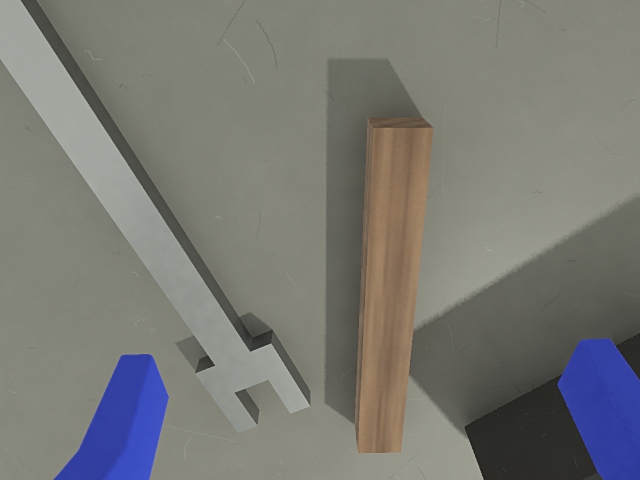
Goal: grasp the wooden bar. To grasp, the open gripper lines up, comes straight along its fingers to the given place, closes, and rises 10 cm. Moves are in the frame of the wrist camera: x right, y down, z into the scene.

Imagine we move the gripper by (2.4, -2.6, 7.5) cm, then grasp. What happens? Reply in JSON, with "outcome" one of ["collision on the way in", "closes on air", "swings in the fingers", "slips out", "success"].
{"outcome": "success"}

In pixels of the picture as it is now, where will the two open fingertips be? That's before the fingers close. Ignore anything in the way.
(289, 252) and (530, 244)

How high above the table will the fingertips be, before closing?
0.6 cm
